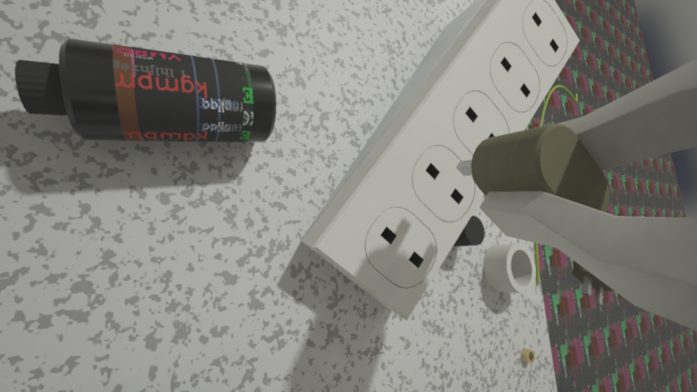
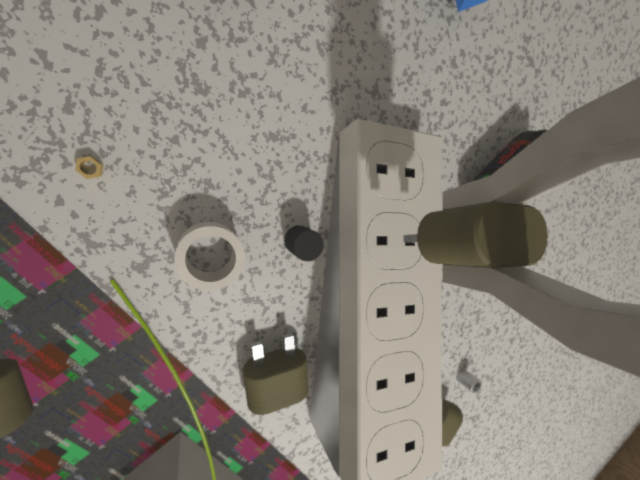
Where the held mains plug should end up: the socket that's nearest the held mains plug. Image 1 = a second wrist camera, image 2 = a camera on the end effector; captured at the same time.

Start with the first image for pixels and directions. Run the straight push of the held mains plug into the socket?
Yes. It's lined up and straight, so guide it straight in.
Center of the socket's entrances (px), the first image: (445, 184)
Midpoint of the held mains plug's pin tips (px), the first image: (474, 183)
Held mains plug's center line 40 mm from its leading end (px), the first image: (556, 179)
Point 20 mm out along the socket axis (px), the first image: (472, 182)
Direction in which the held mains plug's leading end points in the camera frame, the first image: [-0.38, 0.00, 0.92]
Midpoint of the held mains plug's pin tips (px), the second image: (423, 239)
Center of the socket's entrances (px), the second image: (396, 241)
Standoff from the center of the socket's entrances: 22 mm
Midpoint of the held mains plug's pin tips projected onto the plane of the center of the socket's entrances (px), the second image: (396, 240)
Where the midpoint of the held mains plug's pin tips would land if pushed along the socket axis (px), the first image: (444, 184)
